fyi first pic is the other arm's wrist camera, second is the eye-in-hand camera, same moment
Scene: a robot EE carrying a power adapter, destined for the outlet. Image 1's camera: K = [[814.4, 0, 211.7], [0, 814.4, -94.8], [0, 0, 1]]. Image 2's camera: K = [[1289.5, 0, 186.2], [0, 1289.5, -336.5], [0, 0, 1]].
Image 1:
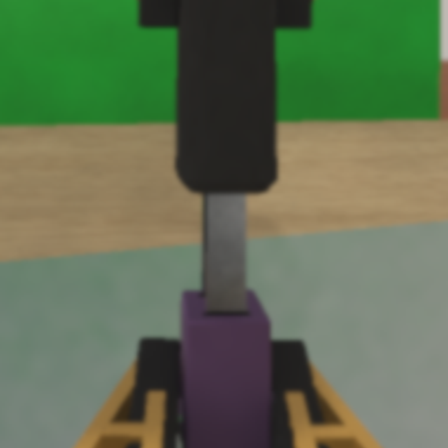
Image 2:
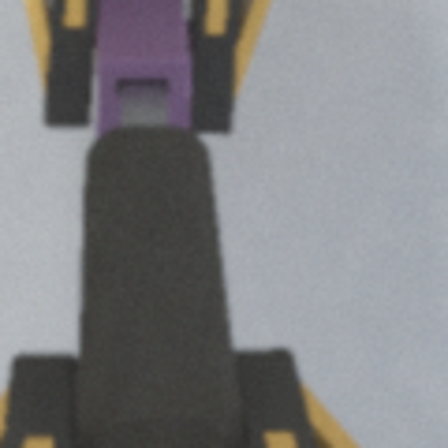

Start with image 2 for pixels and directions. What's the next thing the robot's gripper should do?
It's lined up and straight, so slide it straight in.
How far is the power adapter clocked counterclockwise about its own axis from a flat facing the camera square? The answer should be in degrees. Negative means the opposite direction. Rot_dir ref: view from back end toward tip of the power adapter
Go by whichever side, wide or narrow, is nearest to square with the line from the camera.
-3.1
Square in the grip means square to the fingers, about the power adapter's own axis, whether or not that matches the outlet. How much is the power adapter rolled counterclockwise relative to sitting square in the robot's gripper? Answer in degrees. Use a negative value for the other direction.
0.0
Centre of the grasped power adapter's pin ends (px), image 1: (223, 302)
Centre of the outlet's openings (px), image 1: (223, 303)
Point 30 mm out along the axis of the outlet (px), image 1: (223, 117)
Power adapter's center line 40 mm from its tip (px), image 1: (223, 57)
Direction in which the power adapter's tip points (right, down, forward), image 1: [-0.01, 0.97, -0.23]
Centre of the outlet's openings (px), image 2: (142, 125)
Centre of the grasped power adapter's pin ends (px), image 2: (142, 126)
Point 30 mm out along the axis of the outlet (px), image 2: (148, 280)
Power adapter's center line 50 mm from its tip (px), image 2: (154, 420)
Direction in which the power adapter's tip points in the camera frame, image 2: [-0.06, -0.27, 0.96]
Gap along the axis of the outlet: 0.0002 m
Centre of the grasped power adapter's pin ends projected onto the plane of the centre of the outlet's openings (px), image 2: (142, 125)
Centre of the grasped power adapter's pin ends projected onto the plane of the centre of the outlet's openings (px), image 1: (223, 303)
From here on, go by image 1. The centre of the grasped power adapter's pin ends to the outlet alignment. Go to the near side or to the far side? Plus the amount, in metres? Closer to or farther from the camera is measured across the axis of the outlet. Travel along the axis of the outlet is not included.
0.0000 m
